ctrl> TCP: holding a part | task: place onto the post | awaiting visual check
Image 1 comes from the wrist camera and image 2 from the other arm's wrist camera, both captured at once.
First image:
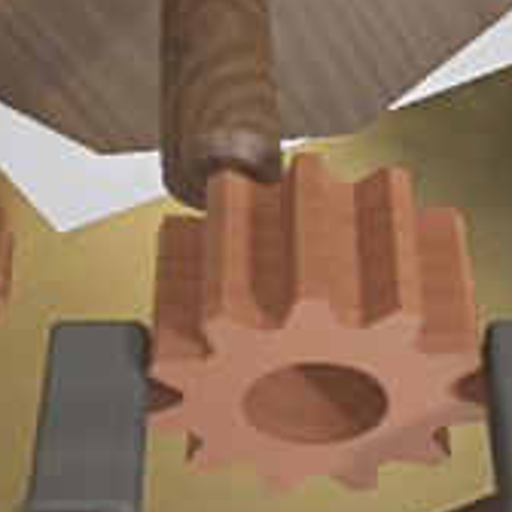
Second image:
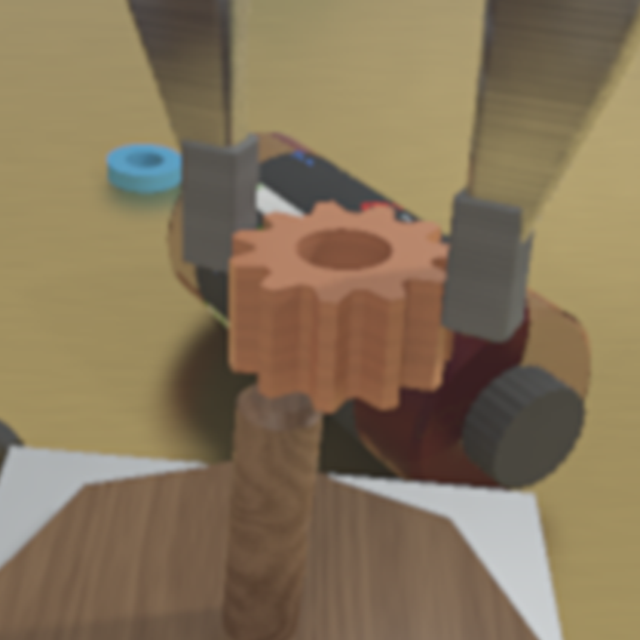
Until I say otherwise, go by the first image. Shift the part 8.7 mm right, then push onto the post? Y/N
No. That move goes the wrong way. Swing the part's rear end 4° right, pivoting on its leading end. Shift the part 8.7 mm left. Then guide it straight on.
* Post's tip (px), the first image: (223, 186)
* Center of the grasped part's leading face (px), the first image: (311, 260)
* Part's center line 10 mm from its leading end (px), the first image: (313, 341)
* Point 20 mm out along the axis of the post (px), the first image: (231, 339)
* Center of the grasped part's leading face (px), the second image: (338, 353)
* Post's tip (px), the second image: (280, 395)
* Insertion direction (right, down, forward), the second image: [-0.02, 0.83, 0.56]
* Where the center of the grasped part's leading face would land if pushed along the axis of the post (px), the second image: (331, 413)
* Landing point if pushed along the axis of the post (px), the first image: (303, 181)
